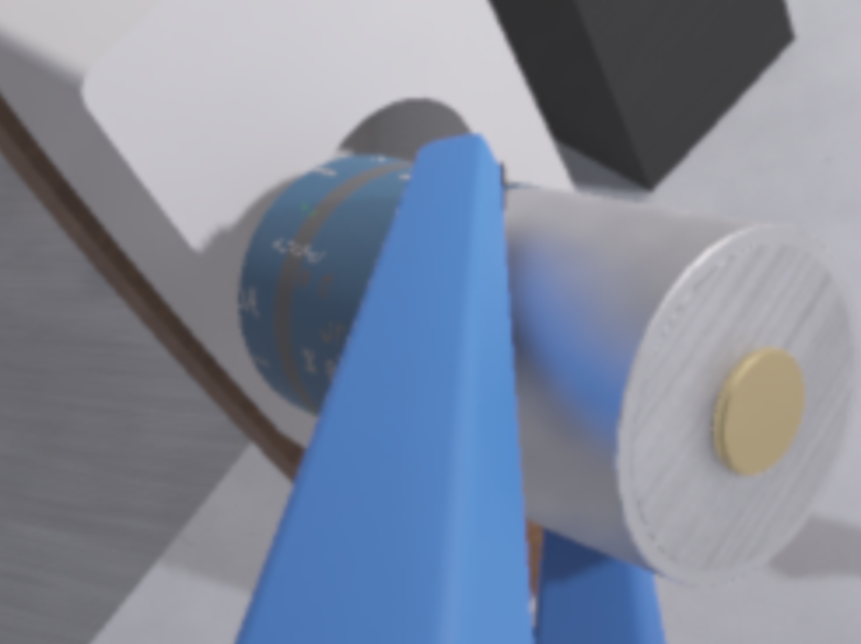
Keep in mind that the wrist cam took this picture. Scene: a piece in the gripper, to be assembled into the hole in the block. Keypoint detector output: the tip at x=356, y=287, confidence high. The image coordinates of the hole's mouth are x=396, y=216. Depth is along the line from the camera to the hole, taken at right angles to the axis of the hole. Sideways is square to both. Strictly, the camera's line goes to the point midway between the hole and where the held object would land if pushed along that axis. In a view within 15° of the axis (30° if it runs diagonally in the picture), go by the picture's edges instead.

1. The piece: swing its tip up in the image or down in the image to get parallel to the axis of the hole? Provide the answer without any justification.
up
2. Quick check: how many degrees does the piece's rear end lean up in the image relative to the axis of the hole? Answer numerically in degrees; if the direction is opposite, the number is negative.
+5
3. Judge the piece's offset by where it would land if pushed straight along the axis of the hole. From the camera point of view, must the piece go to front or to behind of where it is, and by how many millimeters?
To behind, 13 mm
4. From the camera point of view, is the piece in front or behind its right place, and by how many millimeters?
In front, 13 mm
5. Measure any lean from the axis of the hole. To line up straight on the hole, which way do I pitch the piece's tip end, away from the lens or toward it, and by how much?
Toward the lens, 14°
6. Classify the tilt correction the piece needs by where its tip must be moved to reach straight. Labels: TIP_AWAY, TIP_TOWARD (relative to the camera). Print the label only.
TIP_TOWARD
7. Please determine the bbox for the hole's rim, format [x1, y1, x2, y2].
[301, 97, 480, 330]
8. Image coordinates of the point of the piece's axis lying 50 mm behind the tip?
x=661, y=384
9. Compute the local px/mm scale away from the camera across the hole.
4.8
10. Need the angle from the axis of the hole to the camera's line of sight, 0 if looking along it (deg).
49°
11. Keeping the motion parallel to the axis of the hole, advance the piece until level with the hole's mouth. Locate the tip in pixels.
x=301, y=258
